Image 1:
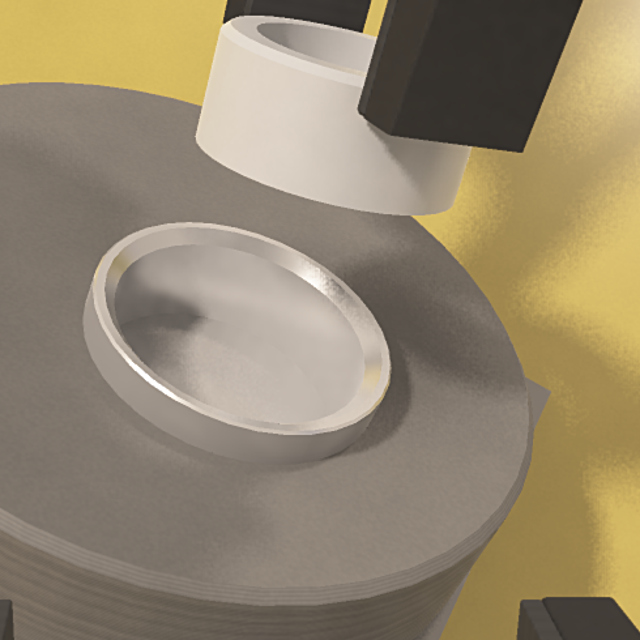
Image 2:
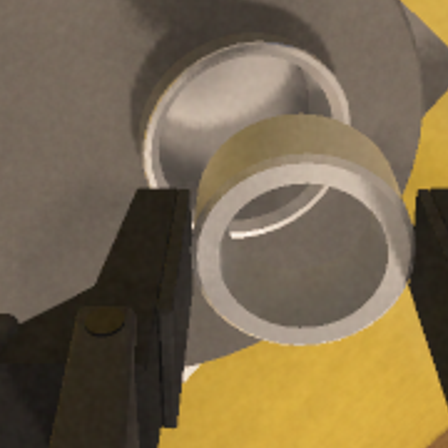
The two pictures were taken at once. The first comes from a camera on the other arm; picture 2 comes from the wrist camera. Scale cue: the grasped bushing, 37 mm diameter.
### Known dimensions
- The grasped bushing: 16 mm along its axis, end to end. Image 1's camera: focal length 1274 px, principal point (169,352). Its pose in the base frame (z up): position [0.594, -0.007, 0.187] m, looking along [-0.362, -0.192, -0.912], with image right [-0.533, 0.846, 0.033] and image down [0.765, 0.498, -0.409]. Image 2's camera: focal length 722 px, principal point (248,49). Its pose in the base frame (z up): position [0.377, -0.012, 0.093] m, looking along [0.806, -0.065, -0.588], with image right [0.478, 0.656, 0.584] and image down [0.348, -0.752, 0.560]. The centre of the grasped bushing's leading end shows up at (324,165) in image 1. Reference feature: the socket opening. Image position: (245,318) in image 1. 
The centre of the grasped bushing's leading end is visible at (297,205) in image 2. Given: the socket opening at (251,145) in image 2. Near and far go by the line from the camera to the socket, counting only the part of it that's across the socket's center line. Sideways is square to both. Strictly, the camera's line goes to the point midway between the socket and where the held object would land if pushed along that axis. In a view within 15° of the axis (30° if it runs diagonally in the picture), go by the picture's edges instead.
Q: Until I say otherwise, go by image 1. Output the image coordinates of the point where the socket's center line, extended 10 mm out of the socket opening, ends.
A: (267,268)

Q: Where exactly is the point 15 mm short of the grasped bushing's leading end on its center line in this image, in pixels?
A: (354,60)

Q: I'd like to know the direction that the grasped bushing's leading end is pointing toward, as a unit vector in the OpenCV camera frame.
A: [-0.21, 0.89, 0.40]

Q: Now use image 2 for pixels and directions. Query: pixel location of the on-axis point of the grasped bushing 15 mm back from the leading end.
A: (303,254)

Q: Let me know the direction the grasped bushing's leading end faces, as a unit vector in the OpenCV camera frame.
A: [0.00, -0.33, 0.95]

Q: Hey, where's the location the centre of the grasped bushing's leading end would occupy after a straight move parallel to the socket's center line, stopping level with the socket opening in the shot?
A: (251,137)

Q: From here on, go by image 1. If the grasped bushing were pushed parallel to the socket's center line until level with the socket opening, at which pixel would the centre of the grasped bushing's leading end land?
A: (257,319)

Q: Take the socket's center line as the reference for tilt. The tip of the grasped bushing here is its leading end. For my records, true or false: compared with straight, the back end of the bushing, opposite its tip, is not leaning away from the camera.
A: False

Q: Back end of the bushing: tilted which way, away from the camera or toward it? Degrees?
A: Away from the camera, 15°

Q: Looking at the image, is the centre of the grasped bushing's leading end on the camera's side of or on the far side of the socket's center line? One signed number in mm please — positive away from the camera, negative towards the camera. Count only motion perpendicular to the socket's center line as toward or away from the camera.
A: +0.9

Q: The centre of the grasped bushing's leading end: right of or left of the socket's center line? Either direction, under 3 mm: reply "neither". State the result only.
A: neither

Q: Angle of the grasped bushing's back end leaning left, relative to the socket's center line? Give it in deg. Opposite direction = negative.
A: +8

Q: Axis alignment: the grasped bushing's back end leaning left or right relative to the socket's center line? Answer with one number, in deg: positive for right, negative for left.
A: -8
